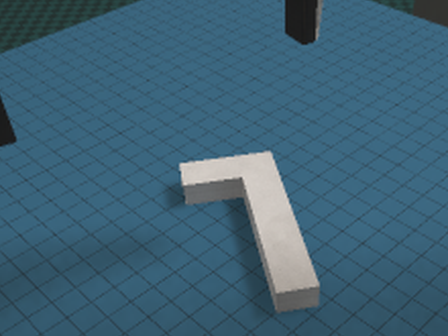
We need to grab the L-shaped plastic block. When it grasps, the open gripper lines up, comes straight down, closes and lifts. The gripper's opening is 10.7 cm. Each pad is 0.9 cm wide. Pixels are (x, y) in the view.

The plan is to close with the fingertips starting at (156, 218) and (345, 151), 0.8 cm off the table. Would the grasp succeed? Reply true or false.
true
